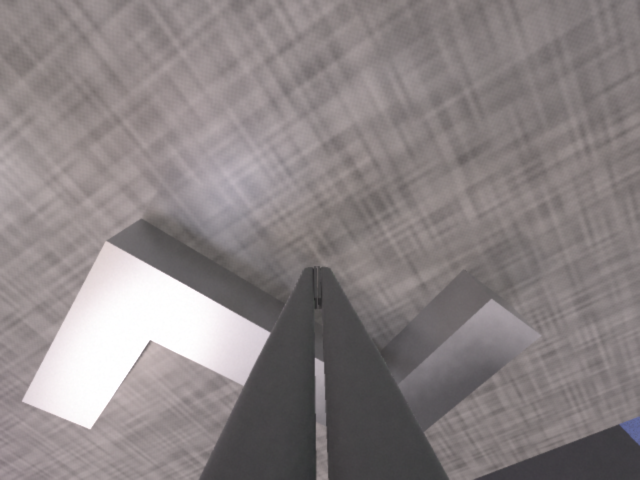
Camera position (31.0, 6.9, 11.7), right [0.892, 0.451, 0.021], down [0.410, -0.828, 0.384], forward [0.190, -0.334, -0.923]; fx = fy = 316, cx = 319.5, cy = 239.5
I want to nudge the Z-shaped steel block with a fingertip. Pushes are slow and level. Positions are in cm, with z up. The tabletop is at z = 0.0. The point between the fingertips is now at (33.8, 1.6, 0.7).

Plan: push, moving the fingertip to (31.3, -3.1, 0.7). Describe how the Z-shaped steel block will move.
It slides, and turns counterclockwise by about 15° (seen from above).
